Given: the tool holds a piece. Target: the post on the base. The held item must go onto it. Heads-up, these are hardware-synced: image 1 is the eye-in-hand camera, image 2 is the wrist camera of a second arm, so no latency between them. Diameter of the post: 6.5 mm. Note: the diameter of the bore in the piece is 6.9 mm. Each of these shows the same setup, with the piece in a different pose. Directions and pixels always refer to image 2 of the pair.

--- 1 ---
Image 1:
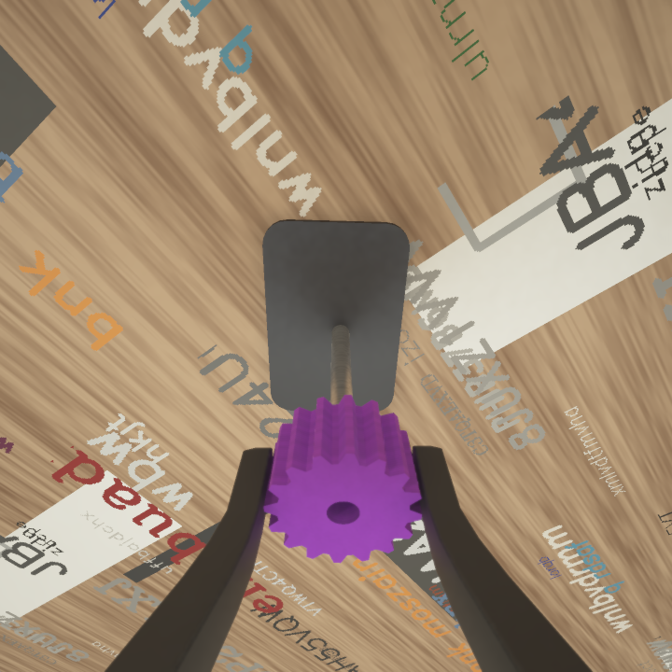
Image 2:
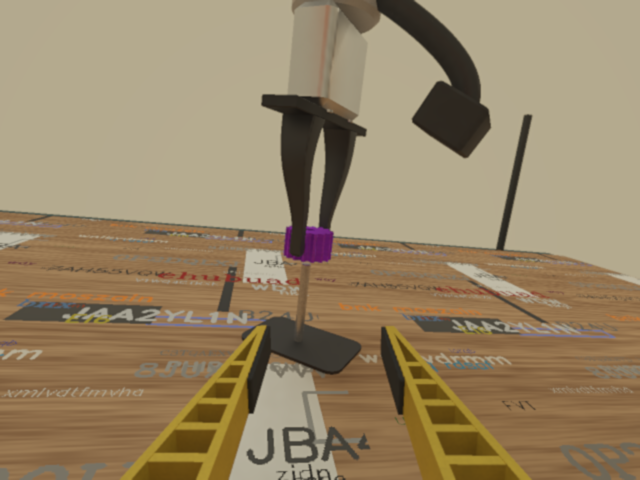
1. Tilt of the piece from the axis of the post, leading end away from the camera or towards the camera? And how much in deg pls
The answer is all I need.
0 degrees
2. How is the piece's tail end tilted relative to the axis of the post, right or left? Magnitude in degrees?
0 degrees
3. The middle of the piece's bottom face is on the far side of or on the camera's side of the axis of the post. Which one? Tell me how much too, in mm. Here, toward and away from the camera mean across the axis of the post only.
0.0 mm
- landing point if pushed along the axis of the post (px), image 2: (306, 263)

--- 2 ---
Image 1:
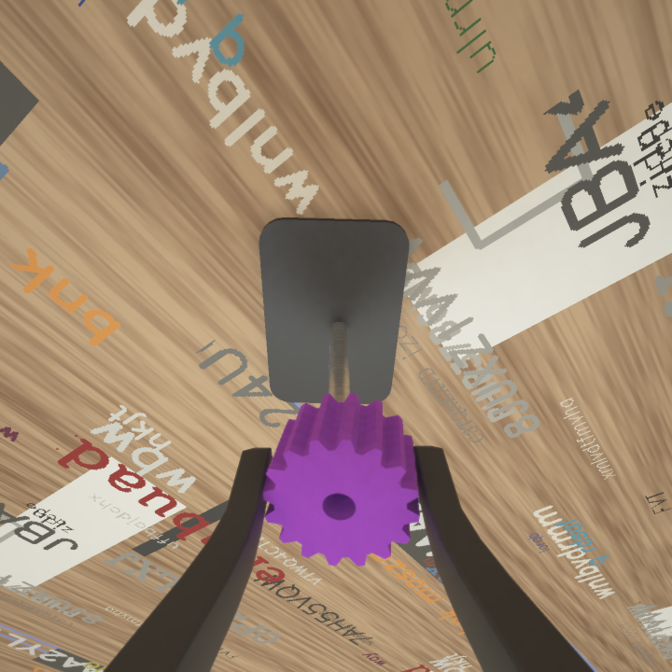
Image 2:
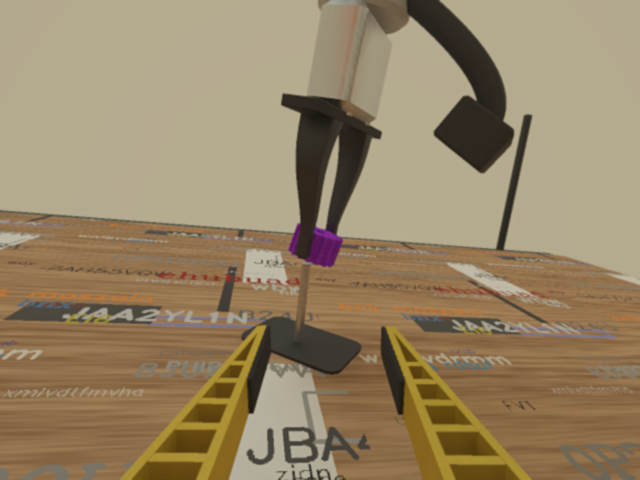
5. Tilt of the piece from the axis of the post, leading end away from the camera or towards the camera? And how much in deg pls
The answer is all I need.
0 degrees
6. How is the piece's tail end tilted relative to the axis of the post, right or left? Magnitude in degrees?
14 degrees right
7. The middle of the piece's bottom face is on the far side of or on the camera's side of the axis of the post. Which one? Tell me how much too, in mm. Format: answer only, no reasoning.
3.1 mm to the camera's side
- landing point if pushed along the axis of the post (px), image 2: (309, 265)

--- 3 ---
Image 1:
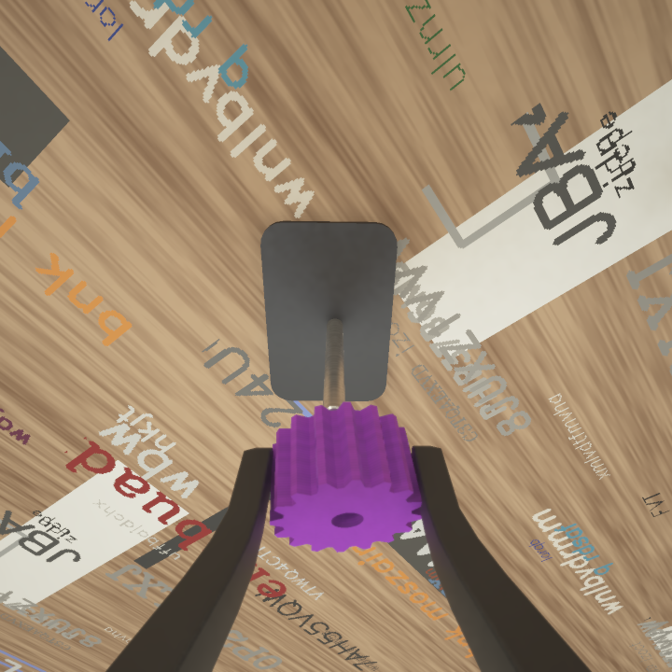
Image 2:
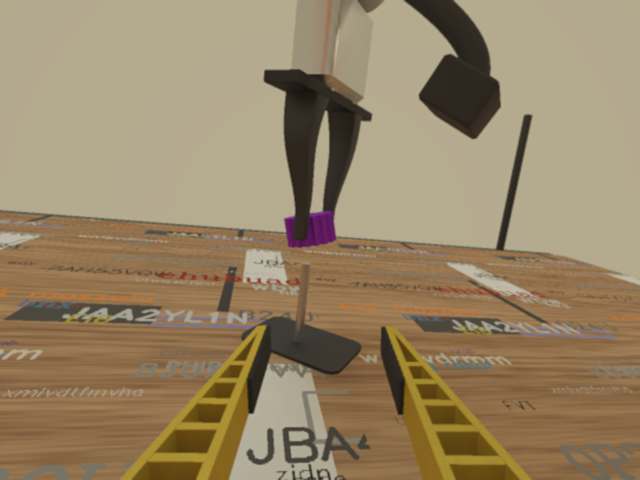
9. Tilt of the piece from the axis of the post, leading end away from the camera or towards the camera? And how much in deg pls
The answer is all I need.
2 degrees towards
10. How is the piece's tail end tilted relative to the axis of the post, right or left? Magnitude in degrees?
14 degrees left
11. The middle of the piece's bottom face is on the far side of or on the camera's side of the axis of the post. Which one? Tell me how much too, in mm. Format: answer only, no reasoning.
3.2 mm to the camera's side
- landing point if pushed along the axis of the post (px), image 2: (309, 265)

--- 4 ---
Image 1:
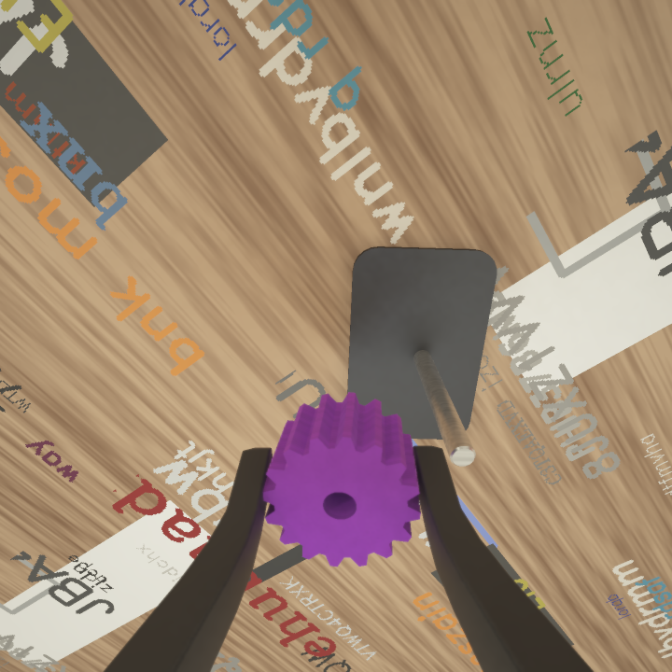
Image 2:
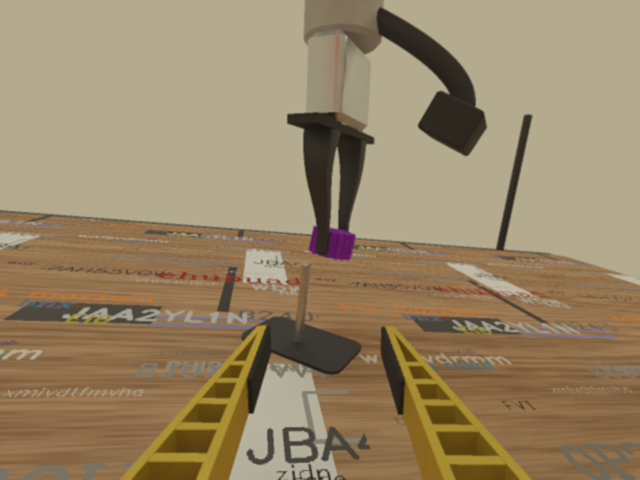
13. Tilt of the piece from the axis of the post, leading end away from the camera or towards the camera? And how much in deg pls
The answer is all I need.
3 degrees towards
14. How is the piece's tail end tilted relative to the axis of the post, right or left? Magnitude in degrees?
6 degrees right
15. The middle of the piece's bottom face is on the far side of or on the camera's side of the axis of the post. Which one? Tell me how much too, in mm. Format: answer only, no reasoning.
25.4 mm to the far side
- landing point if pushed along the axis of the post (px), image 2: (329, 257)
